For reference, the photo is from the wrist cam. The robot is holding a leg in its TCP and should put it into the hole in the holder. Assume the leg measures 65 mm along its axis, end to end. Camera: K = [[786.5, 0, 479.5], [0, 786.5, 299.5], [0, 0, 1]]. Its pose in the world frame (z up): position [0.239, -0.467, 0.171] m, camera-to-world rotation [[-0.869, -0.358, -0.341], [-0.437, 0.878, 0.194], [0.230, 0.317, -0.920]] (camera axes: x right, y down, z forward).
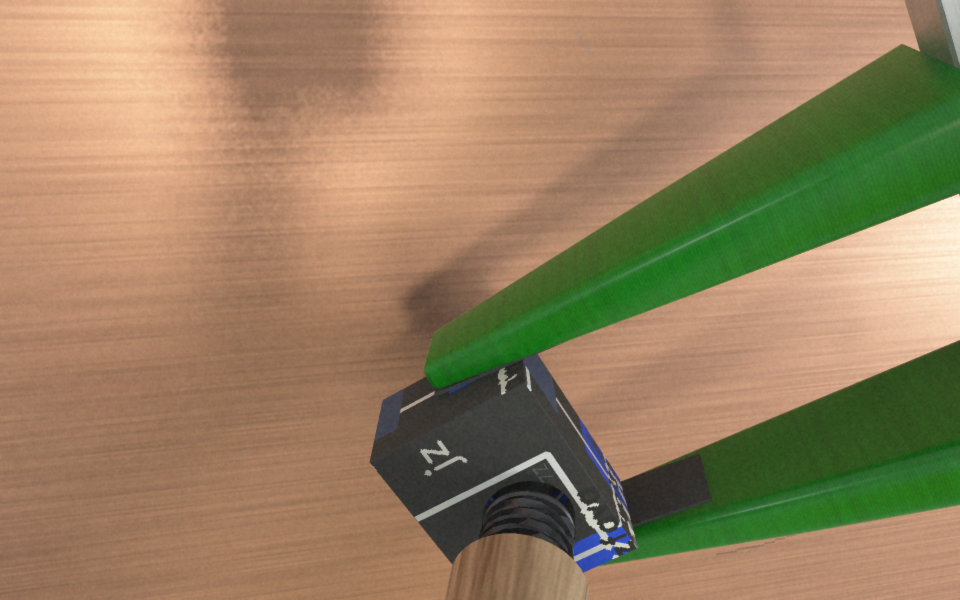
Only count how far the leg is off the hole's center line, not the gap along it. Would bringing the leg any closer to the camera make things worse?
Yes
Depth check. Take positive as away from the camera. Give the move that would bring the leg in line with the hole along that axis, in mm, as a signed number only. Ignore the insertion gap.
+3.8
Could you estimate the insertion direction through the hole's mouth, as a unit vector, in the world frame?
[-0.16, -0.18, -0.97]
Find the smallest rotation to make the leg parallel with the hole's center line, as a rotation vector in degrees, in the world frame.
[5, -9, 1]
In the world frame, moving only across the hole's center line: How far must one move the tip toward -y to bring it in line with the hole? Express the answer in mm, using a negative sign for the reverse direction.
-3.3
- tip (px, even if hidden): (529, 525)
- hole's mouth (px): (528, 519)
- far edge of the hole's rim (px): (531, 555)
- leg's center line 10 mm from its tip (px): (522, 567)
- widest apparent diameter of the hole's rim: 94 px
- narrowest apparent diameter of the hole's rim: 74 px
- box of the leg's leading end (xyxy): [487, 490, 572, 558]
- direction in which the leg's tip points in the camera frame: [0.17, -0.41, 0.90]
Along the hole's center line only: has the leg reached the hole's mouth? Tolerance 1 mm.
no
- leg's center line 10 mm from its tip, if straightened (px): (533, 568)
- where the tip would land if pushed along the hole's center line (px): (527, 501)
